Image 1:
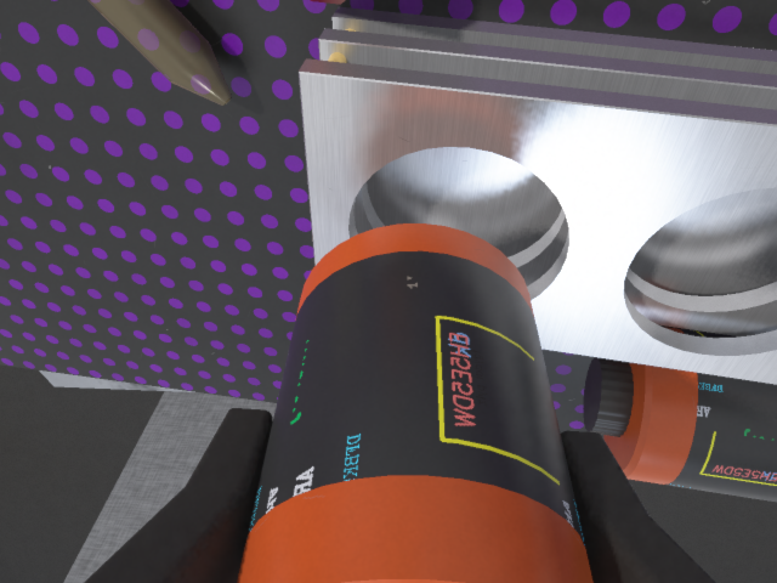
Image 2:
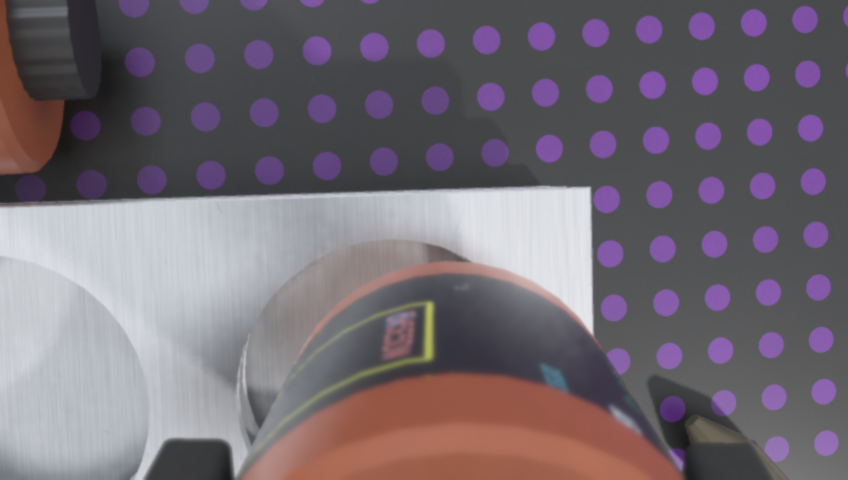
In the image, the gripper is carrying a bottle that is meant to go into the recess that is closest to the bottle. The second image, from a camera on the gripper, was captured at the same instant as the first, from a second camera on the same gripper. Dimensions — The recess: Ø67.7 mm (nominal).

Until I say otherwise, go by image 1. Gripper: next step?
Tilt the bottle's tail end 8° left and 6° away from the camera, pivoting on its leading end. Move the bottle 8.2 mm right. Then slide it straight in.

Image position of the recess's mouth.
[455, 243]

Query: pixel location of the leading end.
[414, 314]

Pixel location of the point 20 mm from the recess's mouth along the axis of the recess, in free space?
[448, 288]

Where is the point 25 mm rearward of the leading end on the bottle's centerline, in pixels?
[414, 383]

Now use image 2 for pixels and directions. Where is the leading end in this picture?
[450, 422]

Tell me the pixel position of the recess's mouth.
[392, 392]

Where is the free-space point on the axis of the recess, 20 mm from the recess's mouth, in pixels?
[401, 414]

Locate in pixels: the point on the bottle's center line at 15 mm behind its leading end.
[452, 452]

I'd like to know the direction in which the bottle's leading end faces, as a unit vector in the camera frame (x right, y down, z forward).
[0.01, -0.16, 0.99]

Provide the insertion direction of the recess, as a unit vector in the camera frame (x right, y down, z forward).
[-0.12, -0.06, 0.99]

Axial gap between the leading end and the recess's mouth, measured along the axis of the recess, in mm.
30.9 mm

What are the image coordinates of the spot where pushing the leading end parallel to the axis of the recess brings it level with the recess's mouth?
[429, 386]

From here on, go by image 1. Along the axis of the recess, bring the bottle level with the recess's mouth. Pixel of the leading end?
[428, 241]
